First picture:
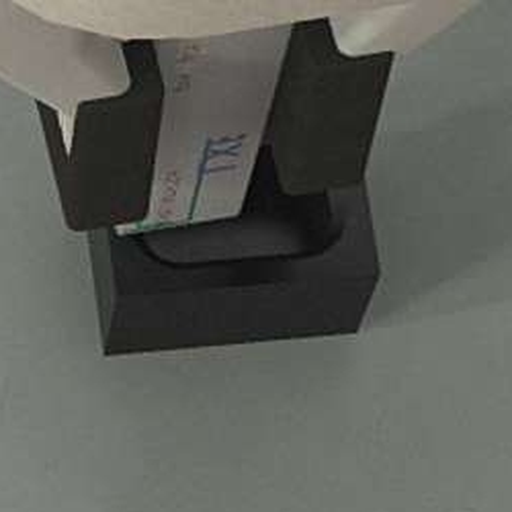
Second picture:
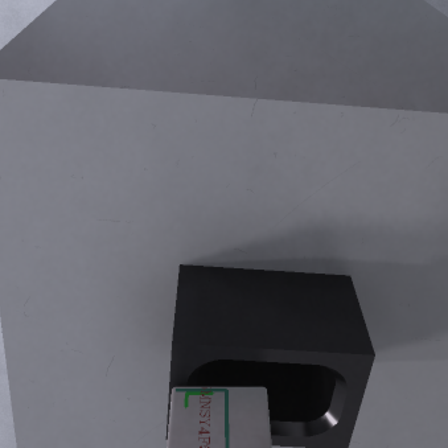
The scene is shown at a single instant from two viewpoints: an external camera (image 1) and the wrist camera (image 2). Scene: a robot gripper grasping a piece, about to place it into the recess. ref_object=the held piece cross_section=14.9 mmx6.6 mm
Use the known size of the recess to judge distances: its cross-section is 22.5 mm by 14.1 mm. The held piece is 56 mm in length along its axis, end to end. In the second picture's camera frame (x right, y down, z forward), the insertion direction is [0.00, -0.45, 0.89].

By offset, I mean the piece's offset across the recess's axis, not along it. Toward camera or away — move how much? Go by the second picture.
1.0 mm away from the camera.

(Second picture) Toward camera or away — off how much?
1.0 mm toward the camera.

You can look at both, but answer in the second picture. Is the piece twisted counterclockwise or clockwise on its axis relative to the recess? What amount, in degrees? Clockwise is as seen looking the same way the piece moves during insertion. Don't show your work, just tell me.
Counterclockwise, 5°

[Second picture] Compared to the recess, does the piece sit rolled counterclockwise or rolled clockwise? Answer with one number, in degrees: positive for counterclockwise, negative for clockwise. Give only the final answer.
5
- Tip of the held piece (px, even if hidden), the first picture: (172, 201)
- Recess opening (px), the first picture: (235, 196)
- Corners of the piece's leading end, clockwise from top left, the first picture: (110, 190), (225, 171), (235, 213), (120, 232)
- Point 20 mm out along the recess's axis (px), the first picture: (256, 120)
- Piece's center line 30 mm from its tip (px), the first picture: (200, 83)
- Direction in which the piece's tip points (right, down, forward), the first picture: [-0.01, 0.31, 0.95]
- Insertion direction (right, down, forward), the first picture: [-0.01, 0.31, 0.95]
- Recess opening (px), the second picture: (265, 399)
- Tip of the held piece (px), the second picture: (219, 398)
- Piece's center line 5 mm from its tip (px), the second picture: (219, 426)
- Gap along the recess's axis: 0.2 mm
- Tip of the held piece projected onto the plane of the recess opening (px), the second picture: (219, 397)
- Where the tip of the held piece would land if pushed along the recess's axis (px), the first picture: (172, 202)
